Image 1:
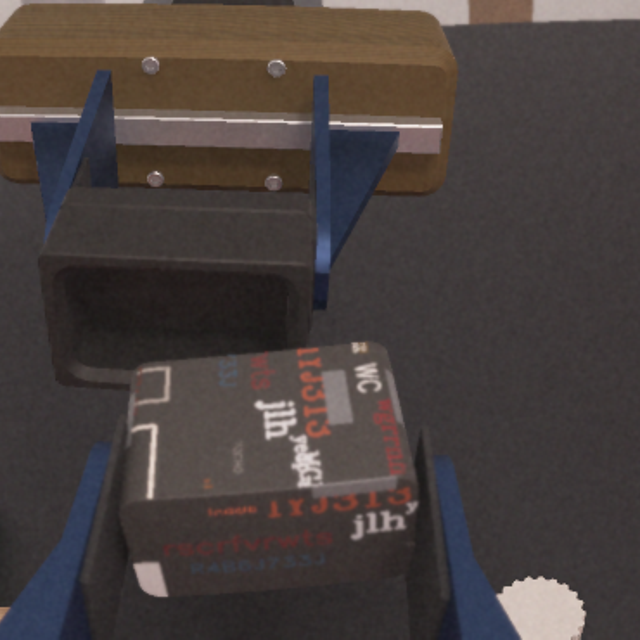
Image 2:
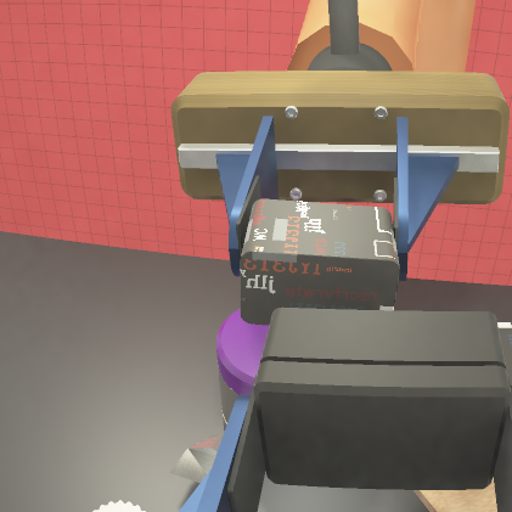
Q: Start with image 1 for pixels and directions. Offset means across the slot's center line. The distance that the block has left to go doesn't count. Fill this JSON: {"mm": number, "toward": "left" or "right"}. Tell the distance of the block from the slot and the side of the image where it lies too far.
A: {"mm": 17.5, "toward": "right"}
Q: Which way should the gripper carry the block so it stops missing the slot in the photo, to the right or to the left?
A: It should carry it to the left.
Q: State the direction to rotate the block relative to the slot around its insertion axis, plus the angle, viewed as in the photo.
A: clockwise, 6°
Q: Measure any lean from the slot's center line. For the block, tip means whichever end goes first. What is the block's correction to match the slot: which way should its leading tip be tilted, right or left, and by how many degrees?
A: Right, 5 degrees
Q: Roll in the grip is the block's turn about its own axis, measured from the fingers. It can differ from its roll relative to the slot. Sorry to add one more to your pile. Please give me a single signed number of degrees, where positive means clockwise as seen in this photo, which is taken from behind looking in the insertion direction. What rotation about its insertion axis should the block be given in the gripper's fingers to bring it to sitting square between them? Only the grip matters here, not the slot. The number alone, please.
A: 6
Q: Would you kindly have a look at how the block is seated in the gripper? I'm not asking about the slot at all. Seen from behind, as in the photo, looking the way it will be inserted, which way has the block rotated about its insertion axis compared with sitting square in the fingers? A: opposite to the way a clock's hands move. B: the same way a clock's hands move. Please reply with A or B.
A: A
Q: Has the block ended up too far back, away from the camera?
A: No
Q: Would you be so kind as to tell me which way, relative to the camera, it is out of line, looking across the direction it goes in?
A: Toward the camera
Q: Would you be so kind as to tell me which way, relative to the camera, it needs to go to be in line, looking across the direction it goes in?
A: Away from the camera
